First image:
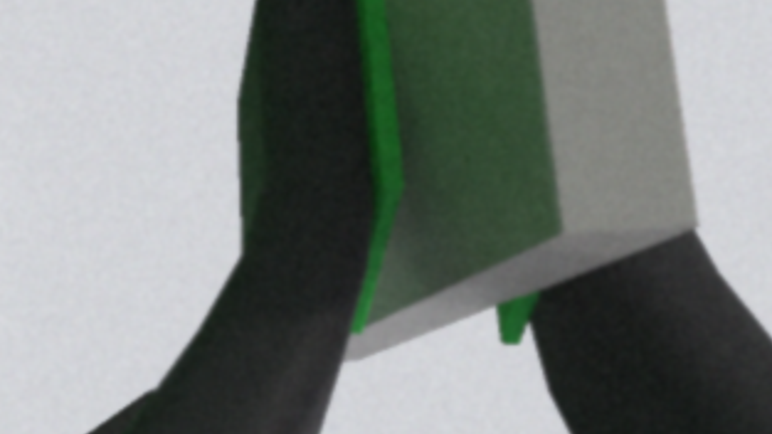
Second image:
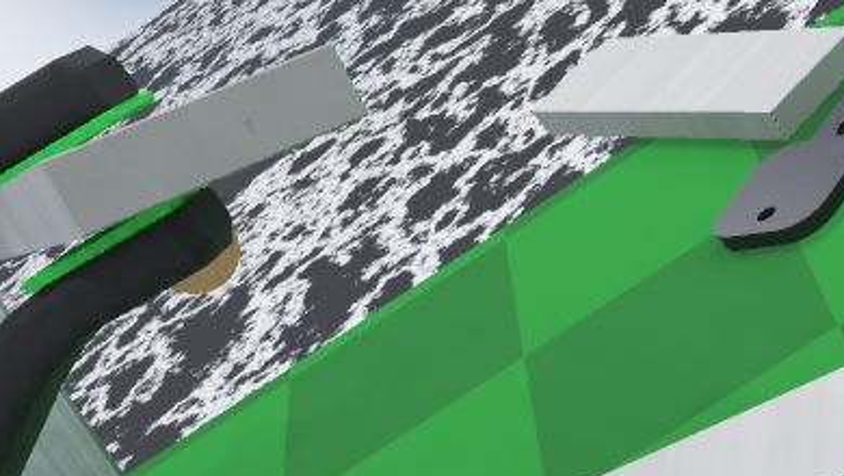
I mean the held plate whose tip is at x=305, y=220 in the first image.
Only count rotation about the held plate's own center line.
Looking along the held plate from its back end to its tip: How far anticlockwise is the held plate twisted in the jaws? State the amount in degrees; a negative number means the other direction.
+7.8
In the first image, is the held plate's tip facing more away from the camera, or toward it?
Away
